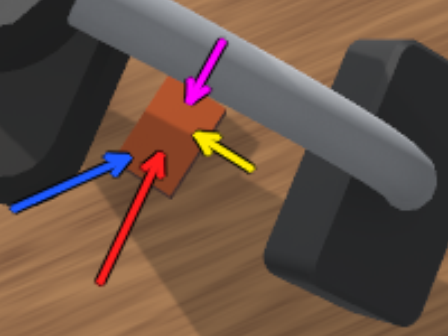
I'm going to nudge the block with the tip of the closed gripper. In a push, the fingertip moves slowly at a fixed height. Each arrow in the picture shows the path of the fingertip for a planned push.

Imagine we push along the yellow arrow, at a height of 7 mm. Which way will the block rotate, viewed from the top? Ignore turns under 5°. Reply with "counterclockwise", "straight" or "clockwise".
counterclockwise

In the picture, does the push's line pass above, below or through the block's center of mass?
Above it

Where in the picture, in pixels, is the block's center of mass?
[170, 136]

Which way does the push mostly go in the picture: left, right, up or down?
left

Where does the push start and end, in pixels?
From [250, 168] to [197, 135]
